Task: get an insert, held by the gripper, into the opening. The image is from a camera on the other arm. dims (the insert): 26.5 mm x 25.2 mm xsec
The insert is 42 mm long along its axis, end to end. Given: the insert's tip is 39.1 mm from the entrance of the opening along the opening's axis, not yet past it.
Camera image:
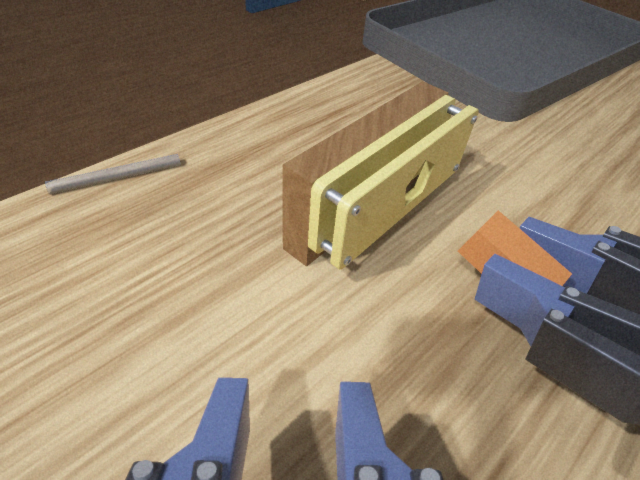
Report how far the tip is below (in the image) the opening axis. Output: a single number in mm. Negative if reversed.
6.6

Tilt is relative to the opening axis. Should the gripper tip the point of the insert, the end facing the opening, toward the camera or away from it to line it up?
Away from it

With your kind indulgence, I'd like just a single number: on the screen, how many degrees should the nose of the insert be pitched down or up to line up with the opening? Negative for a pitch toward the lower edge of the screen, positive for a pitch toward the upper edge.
-12°

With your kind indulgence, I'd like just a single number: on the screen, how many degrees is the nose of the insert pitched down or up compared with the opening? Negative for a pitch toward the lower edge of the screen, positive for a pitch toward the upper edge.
+12°

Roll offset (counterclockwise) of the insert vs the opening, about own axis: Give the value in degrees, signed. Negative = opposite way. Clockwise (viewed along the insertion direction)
-26

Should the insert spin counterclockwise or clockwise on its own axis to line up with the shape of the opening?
counterclockwise
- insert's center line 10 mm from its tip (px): (493, 245)
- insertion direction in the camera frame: [-0.74, -0.52, 0.42]
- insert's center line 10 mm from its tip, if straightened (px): (496, 242)
